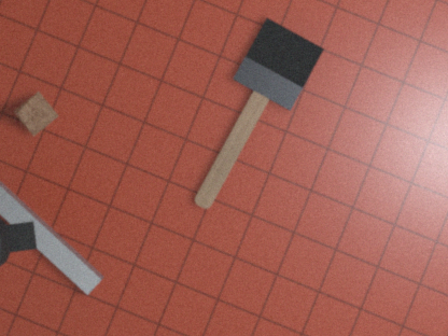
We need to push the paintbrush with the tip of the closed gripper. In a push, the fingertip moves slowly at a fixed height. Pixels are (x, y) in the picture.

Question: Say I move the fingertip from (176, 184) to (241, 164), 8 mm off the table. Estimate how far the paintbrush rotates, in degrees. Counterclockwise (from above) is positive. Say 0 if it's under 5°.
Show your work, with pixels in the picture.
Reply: In the picture, it goes mostly right.
The center of mass is at (261, 95).
The push's line passes below the center of mass.
Pushing right, below the center of mass, turns it counterclockwise.
Answer: 17
